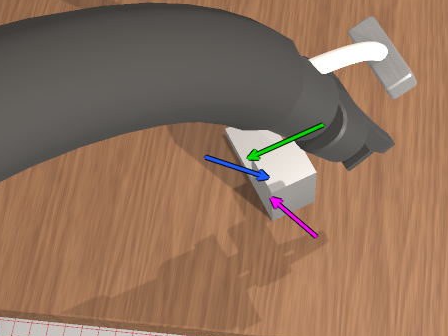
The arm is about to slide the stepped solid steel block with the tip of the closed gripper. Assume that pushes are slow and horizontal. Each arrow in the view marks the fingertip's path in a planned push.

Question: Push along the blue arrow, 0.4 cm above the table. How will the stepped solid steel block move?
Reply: It slides, and turns clockwise by about 10° (seen from above).
